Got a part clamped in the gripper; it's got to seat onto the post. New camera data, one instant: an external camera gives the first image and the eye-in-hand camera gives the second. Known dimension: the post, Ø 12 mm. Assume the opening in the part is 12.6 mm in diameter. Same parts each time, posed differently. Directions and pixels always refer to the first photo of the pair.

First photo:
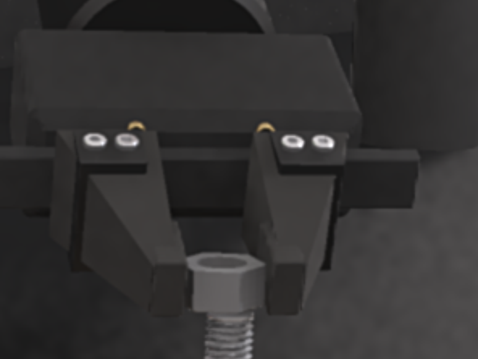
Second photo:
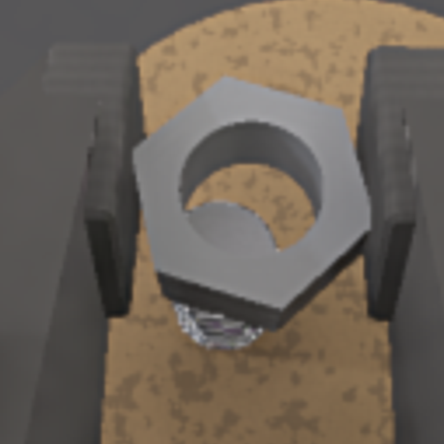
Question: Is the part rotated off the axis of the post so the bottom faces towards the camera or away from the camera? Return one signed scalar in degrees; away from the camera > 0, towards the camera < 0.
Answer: 1

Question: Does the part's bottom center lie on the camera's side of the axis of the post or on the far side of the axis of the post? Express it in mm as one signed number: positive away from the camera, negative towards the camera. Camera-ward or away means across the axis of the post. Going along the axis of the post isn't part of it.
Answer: -2.8

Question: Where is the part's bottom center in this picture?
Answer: (220, 303)

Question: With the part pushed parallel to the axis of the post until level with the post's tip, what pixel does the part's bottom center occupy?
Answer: (219, 315)

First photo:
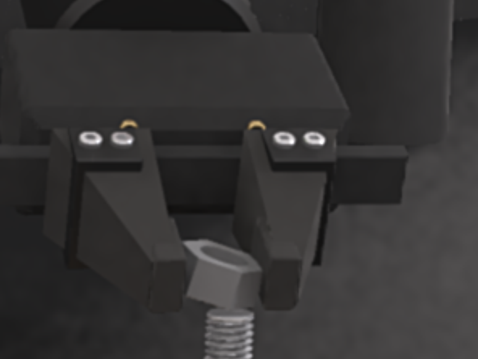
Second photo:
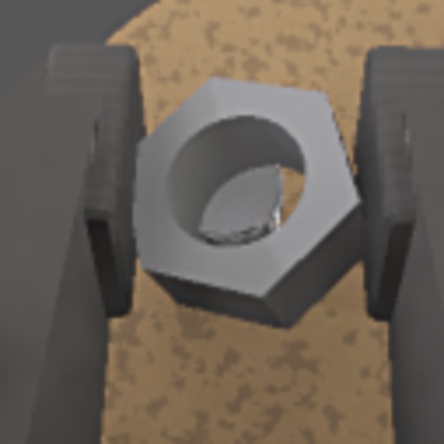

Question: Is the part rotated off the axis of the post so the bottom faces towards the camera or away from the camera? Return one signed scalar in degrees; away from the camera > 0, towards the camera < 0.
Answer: 3

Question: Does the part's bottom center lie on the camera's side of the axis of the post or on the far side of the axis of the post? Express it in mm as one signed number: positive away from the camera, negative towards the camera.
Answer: 4.7

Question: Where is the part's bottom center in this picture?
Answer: (211, 293)

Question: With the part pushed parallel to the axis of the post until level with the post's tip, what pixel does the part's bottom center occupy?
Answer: (210, 307)

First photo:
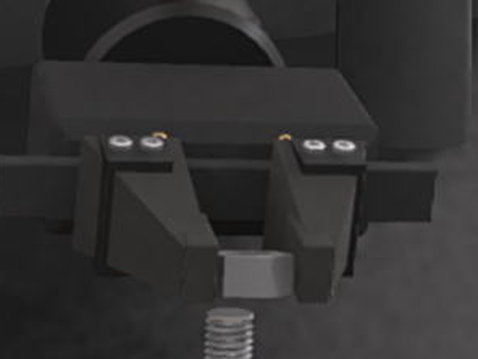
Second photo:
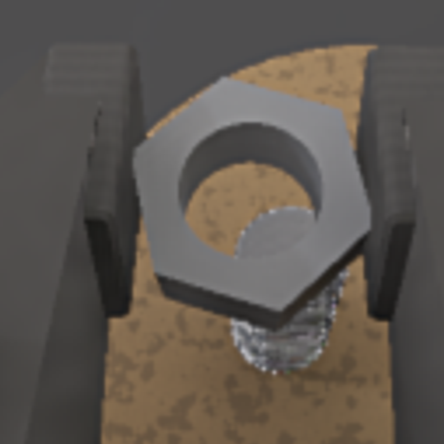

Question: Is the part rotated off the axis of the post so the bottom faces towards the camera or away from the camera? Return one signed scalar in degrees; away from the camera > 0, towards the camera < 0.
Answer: -8

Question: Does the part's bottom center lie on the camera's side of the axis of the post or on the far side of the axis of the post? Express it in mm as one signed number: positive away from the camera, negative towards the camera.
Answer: -0.4

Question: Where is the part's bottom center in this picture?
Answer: (249, 295)

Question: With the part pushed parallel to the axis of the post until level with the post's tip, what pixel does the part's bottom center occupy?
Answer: (248, 313)

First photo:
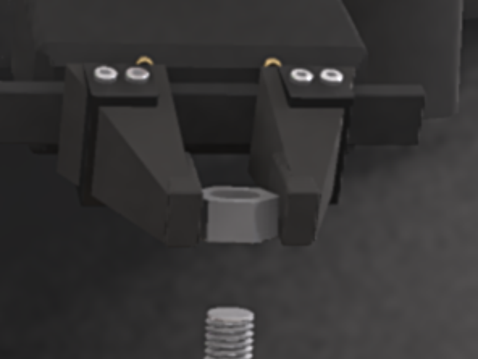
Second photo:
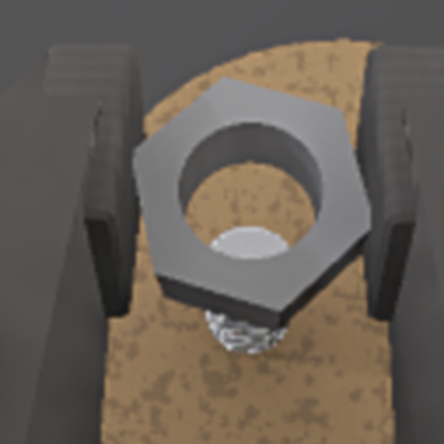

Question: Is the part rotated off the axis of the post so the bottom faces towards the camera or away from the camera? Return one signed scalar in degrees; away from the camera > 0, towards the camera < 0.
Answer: 0

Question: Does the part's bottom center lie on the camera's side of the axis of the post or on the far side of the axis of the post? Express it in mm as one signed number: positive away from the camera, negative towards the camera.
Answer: 0.0

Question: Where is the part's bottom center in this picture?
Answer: (233, 235)

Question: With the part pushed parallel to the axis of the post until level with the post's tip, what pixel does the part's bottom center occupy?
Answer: (230, 312)

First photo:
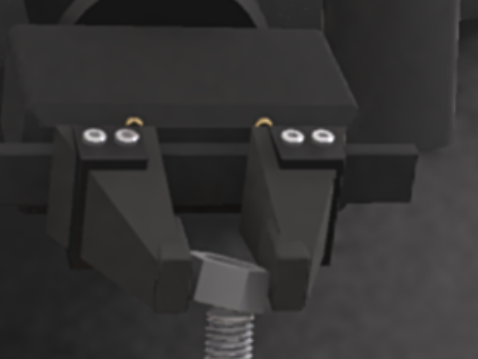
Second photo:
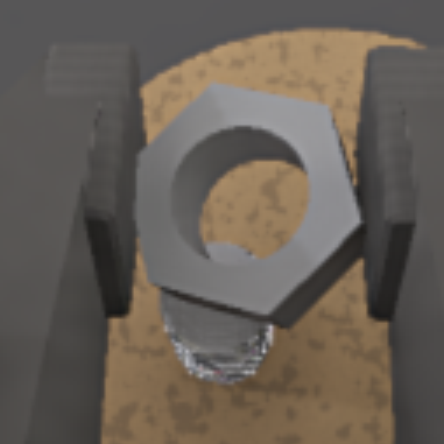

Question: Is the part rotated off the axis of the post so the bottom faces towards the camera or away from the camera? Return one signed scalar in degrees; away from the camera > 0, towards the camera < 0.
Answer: -6

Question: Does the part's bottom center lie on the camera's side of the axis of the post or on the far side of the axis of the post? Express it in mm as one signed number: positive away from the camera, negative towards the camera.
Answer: -7.4

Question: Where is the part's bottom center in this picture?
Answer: (218, 302)

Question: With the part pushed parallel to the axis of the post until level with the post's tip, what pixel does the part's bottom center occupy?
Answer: (217, 319)
